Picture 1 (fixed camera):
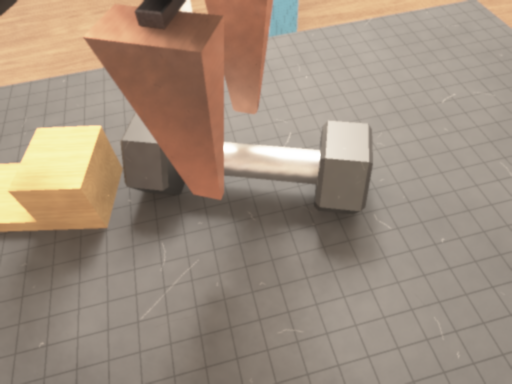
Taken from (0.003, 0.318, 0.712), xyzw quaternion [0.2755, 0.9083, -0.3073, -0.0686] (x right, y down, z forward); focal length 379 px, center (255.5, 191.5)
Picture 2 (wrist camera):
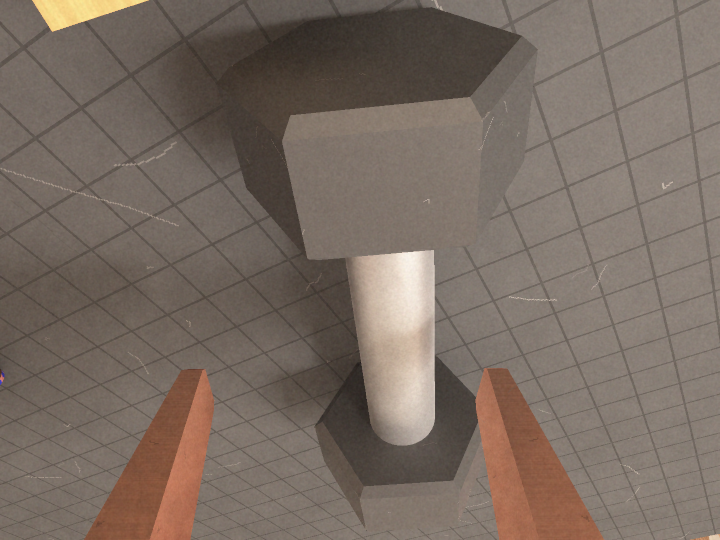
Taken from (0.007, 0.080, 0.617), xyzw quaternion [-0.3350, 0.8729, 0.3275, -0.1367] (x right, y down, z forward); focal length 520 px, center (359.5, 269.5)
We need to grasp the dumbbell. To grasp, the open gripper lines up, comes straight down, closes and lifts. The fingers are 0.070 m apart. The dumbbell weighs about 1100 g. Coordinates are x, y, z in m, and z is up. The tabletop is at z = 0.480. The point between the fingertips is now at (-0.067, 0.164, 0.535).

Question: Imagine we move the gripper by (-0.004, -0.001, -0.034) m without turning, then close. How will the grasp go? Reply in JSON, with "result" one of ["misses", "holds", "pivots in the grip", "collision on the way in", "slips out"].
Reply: {"result": "holds"}
